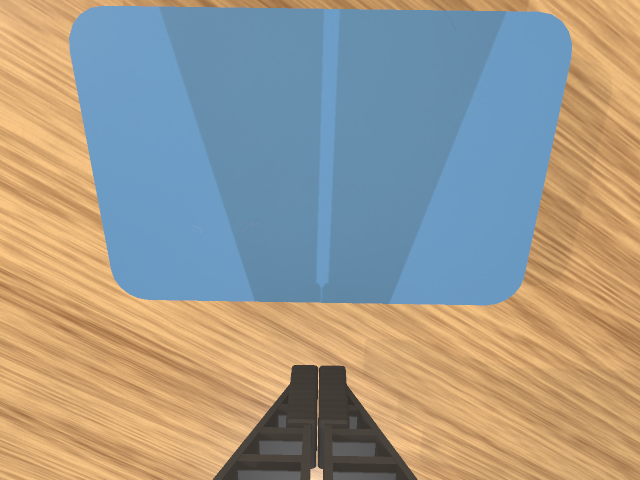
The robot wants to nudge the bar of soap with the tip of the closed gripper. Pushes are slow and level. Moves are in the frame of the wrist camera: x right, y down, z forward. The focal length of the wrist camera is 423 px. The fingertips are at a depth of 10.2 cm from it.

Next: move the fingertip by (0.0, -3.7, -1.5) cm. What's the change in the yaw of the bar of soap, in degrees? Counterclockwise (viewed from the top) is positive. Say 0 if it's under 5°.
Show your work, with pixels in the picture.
The push goes from (318, 386) to (320, 231).
In the picture, it goes mostly up.
The center of mass is at (319, 161). Projected to the push's height, it's at (318, 169).
The push's line passes through the center of mass.
Pushing up, through the center of mass, slides it with almost no turn.
Answer: 0
